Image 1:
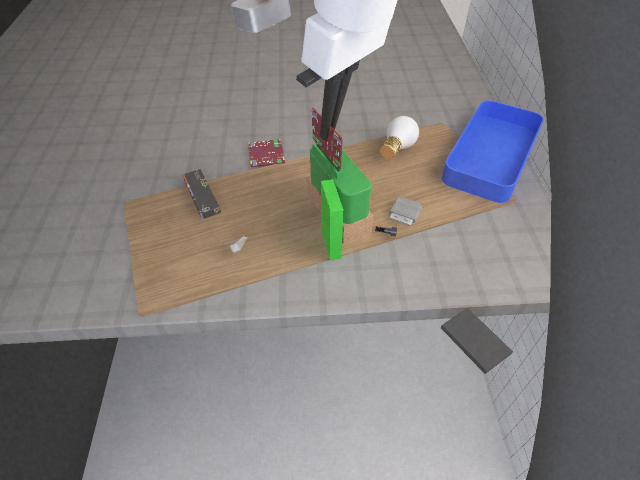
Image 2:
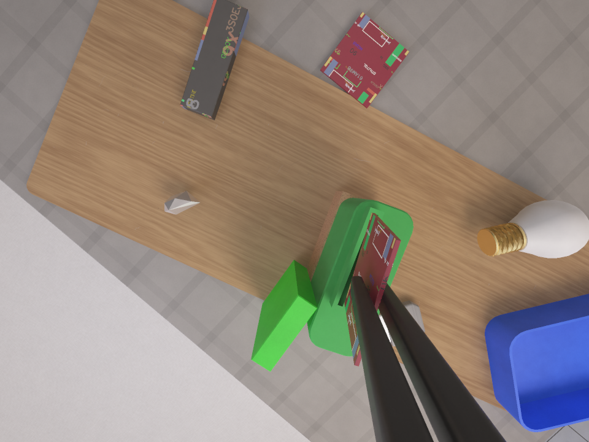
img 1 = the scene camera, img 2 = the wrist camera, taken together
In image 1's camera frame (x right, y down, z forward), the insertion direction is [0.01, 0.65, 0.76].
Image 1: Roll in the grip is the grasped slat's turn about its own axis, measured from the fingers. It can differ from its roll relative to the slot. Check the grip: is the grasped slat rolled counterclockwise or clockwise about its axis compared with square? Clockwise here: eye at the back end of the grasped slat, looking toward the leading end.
clockwise
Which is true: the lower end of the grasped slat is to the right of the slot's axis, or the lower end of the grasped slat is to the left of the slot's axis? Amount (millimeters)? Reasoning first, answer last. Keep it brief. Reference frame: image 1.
Leading end at (326, 154), slot at (327, 157)
Gap along the axis ≈ 4.5 mm
Pushed straight in, it lands at (326, 156)
Its miss has a component of 1.0 px left
Scale that way ≈ 0.78 px/mm
Offset = 1.0 / 0.78 = 1.3 mm
Answer: 1.3 mm left
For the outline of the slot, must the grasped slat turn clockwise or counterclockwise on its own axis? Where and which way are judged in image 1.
clockwise
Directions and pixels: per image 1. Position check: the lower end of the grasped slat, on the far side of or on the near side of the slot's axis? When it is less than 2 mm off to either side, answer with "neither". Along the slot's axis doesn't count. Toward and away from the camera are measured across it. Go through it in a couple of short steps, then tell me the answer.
Image 1: leading end at (326, 154), slot at (327, 157)
Image 2: leading end at (359, 260), slot at (357, 260)
Let g be the gap along the axis, d the offset away from image 1's camera, and s the offset to the right in image 1
s ≈ -1.3 mm
In image 1 it looks 4.0 mm out along the axis: 0.78 g + 0.63 d = 4.0
In image 2 it looks -0.8 mm across the axis (down is positive): -1.0 d + 0.06 s = -0.8
Solving: g = 4.5 mm, d = 0.7 mm
Answer: neither
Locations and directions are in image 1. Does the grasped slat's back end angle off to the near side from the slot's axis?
yes
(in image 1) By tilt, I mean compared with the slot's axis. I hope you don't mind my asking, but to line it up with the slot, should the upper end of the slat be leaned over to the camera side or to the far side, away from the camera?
Far side
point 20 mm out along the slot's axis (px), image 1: (327, 144)
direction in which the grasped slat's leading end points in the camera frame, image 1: [0.01, 0.51, 0.86]
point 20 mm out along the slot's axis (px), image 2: (367, 269)
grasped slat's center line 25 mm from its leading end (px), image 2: (365, 277)
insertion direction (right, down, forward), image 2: [-0.03, -0.11, 0.99]
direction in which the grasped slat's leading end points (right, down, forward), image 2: [0.09, -0.23, 0.97]
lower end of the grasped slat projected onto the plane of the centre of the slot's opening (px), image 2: (357, 258)
